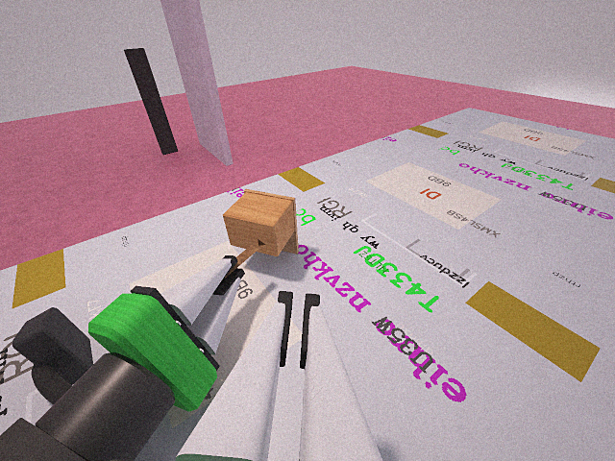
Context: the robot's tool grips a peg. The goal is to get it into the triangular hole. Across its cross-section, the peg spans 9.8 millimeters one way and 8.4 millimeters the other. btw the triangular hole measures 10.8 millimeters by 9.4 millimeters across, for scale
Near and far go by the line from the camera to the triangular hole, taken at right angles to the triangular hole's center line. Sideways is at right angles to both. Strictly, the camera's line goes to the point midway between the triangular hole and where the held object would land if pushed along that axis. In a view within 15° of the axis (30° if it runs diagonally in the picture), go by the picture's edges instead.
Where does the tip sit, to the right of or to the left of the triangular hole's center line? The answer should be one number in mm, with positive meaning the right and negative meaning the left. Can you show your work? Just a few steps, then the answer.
Tip at [255, 248], triangular hole at [260, 243]
Gap along the axis ≈ 9.4 mm
Pushed straight in, it lands at [259, 242]
Its miss has a component of 1.4 px to the left
Scale that way ≈ 0.93 px/mm
Offset = 1.4 / 0.93 = 1.5 mm
Answer: -1.5
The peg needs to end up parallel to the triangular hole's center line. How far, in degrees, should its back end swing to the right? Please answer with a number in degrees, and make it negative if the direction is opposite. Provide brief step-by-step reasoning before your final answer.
Tip at [255, 248]
30 mm back along its center line: [234, 266]
If it were straight, that would be at [240, 267]
The difference has a component of 5.8 px to the left
At about 1.02 px/mm, that's 5.8 / 1.02 = 5.7 mm
Its back end leans asin(5.7 / 30) = 11° that way, so its tip points to the right
Answer: +11
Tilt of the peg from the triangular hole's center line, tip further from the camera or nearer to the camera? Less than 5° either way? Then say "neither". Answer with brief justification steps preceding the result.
If it were straight, the peg would be seen about 53° from end-on
It's seen about 63° from end-on
Its back end leans 63 - 53 = 10° further from the camera, so its tip points nearer to the camera
Answer: Nearer
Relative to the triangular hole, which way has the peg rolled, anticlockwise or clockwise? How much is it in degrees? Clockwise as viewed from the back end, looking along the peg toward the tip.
Unclear from this view: probably between 6° anticlockwise and 48° anticlockwise. I'd look again from closer, or from another side.
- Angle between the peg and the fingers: 13°
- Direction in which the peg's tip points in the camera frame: [0.57, -0.55, 0.61]
